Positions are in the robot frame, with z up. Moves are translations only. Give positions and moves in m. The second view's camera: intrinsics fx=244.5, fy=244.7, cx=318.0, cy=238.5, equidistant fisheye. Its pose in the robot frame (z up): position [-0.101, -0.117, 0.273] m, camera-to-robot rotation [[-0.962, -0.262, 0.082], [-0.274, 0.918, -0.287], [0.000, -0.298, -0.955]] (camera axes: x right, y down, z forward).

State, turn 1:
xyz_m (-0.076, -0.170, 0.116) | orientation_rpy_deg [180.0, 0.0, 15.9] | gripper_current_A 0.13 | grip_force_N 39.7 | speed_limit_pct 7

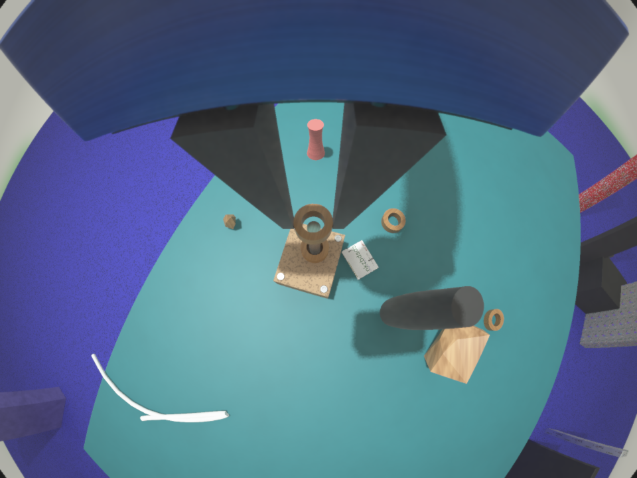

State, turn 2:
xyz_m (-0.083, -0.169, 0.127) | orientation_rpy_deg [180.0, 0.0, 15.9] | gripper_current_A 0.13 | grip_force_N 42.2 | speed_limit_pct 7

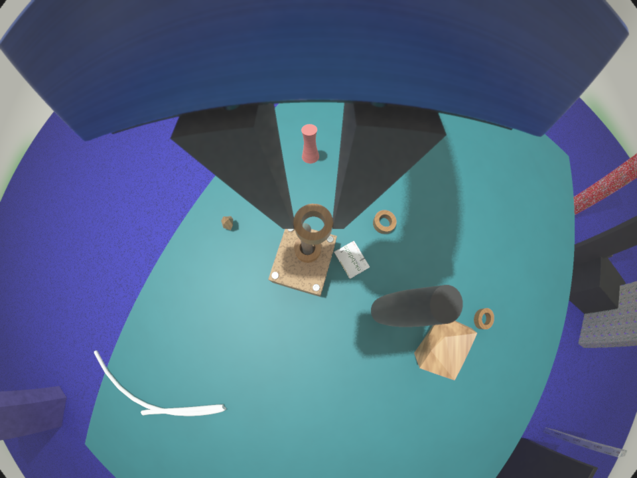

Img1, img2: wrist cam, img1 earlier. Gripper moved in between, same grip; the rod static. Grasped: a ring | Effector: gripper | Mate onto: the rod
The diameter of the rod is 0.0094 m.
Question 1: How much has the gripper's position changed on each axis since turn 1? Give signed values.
(-0.007, 0.001, 0.011)

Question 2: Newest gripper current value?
0.13 A
